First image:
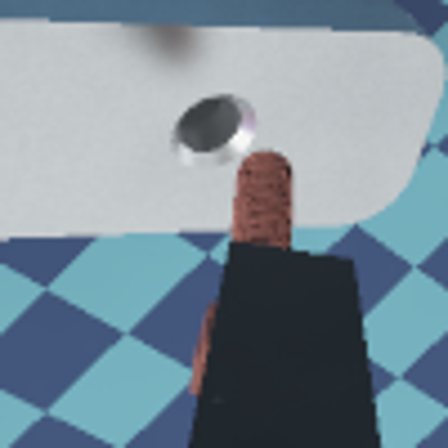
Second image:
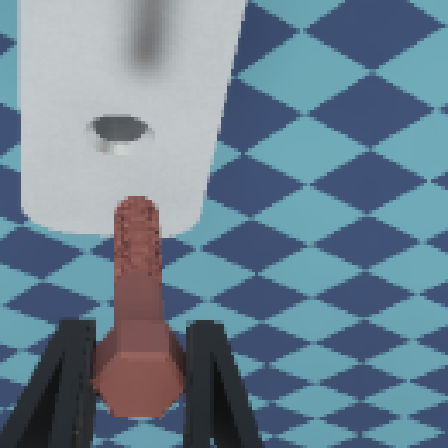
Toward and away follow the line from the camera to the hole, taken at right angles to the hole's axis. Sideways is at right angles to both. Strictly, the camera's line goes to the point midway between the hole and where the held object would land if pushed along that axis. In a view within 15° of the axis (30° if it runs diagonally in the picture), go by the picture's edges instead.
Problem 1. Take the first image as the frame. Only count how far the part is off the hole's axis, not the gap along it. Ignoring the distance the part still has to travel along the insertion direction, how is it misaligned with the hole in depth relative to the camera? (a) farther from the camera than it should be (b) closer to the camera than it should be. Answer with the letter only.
b

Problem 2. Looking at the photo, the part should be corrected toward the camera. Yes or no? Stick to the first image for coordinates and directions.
No

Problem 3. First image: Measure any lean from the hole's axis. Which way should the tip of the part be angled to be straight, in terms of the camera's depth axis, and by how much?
Toward the camera, 17.9°

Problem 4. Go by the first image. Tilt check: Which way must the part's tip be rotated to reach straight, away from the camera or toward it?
The tip must be rotated 17.9° toward the camera.

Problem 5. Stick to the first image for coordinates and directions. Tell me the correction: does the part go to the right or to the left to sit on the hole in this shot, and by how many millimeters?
To the left, 2.3 millimeters

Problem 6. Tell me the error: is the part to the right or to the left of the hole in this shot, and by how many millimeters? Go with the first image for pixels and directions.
To the right, 2.3 millimeters

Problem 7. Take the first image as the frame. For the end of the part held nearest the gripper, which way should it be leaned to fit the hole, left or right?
right
